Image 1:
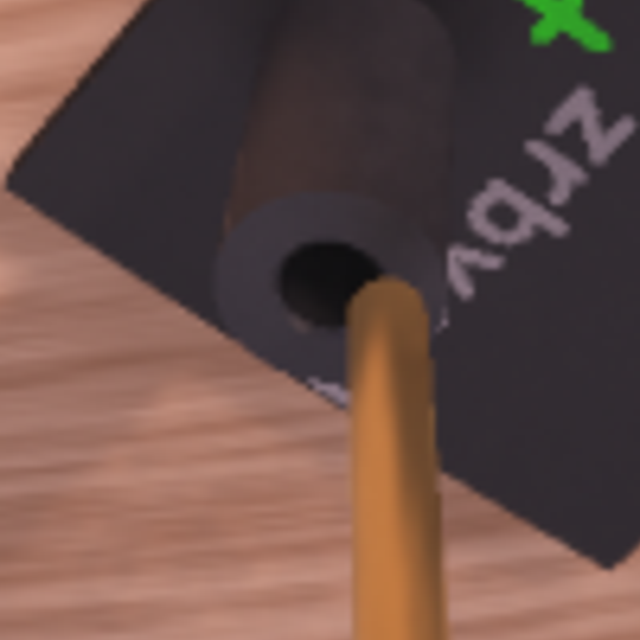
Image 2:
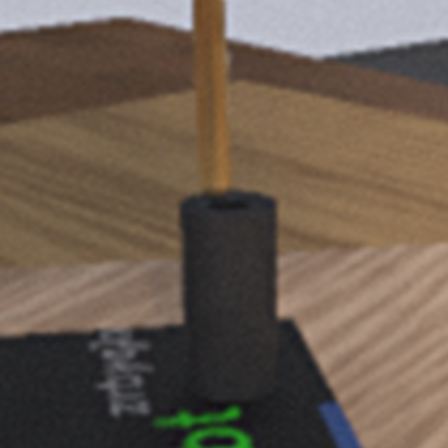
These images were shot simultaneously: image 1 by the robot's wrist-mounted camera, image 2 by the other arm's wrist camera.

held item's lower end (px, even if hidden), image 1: [386, 296]
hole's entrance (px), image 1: [330, 290]
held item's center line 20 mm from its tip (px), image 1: [393, 467]
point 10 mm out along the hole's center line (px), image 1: [320, 372]
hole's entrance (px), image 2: [228, 203]
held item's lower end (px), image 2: [216, 195]
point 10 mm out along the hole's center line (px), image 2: [227, 147]
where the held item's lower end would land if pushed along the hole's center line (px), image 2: [216, 210]
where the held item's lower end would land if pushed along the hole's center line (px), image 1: [388, 276]

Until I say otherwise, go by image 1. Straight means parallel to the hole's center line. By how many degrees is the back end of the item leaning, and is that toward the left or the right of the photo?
4°, toward the right.

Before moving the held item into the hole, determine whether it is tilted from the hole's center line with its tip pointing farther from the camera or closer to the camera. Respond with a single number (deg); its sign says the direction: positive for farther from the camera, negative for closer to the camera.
2

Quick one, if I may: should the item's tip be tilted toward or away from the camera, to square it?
Toward

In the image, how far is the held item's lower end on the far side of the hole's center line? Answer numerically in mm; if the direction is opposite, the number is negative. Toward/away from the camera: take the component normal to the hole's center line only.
-1.8

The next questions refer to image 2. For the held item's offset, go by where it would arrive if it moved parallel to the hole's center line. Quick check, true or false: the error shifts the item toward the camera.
True
